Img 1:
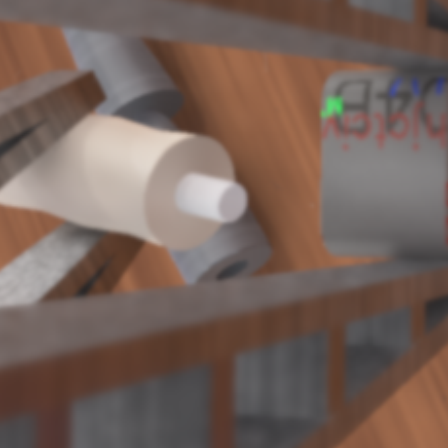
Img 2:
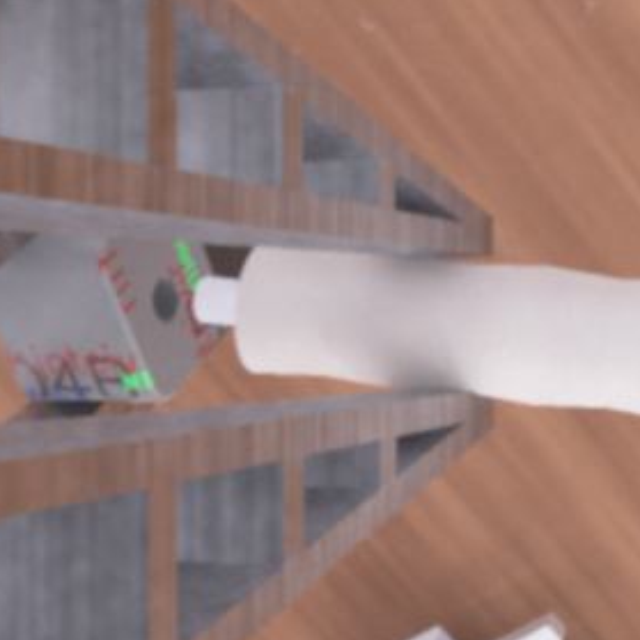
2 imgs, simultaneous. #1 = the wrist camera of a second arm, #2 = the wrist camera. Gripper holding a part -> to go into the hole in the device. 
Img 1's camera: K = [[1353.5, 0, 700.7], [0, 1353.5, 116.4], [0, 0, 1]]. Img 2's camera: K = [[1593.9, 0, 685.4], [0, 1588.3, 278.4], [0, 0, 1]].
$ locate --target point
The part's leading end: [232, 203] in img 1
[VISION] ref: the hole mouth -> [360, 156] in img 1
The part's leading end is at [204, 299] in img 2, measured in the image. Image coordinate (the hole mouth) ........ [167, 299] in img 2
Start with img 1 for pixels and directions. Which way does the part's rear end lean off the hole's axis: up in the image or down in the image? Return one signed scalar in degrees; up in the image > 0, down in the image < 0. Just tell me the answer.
9.7

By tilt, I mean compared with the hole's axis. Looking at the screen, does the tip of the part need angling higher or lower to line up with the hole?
Higher

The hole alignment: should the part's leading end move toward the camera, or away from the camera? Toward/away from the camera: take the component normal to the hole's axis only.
away

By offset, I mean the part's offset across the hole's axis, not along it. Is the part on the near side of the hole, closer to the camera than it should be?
Yes

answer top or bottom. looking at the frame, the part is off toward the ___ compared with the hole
bottom

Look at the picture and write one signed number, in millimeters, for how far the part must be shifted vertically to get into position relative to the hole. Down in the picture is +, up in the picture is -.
-5.2 mm

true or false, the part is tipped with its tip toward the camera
true

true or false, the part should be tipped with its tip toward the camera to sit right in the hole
false
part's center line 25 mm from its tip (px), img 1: [72, 164]
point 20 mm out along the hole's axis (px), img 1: [218, 156]
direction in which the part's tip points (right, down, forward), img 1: [0.89, 0.15, -0.42]
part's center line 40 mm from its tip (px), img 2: [607, 342]
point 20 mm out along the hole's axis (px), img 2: [339, 296]
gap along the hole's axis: 10.7 mm
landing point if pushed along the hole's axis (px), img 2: [109, 300]
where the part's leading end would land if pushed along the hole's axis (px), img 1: [313, 204]
